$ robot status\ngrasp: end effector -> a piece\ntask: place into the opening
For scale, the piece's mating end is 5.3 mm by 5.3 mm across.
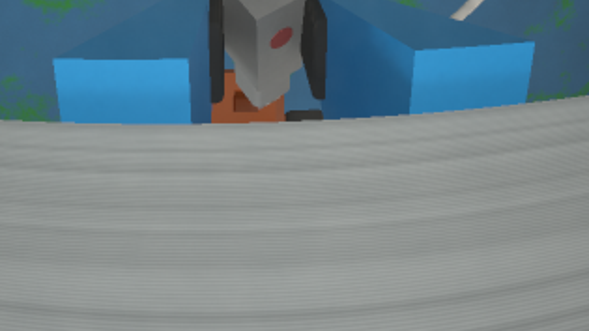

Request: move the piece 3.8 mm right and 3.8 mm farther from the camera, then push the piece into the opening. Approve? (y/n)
No. That move goes the wrong way. Swing the piece's rear end 7.5 deg closer to the camera, pivoting on its tip. Roll it 33.9 deg clockwise, as seen from its rear end. Shift the piece 3.8 mm left and 3.8 mm farther from the camera. Then guide it straight in.

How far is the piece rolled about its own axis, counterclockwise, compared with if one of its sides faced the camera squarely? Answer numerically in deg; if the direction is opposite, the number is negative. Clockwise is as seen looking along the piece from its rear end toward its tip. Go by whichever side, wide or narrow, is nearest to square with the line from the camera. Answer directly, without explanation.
32.9

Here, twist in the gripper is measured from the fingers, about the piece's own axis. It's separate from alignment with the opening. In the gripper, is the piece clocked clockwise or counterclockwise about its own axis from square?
counterclockwise
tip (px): x=262, y=96
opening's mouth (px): x=245, y=100
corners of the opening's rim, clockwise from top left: x=234, y=90, x=258, y=89, x=257, y=111, x=233, y=111
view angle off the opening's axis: 24.4 deg
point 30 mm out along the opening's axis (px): x=238, y=37
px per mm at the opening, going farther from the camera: 3.8
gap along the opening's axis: 10.1 mm
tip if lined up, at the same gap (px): x=243, y=81
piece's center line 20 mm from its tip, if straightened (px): x=260, y=52
